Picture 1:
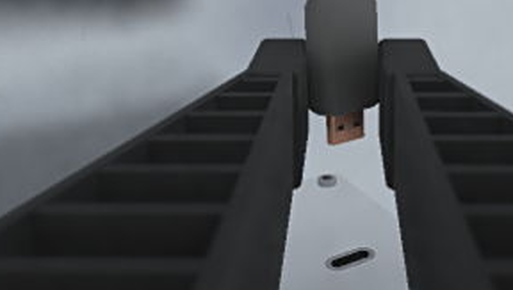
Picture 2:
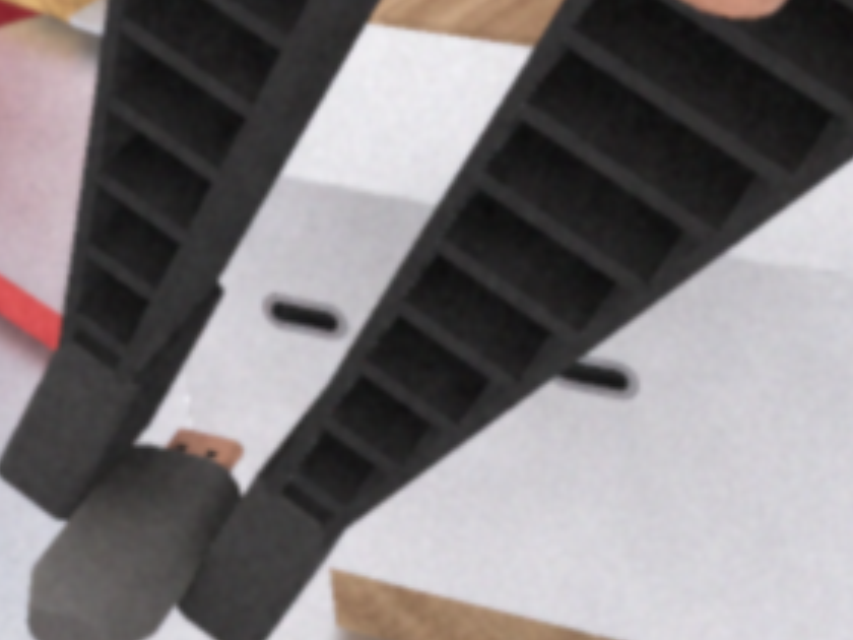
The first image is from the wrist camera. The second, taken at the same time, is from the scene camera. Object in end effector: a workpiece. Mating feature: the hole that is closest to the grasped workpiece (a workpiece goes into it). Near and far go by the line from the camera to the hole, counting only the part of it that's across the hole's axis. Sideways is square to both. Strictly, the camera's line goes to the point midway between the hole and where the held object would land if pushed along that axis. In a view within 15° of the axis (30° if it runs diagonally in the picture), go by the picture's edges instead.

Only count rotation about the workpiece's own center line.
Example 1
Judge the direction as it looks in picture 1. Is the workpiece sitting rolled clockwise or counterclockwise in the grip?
counterclockwise
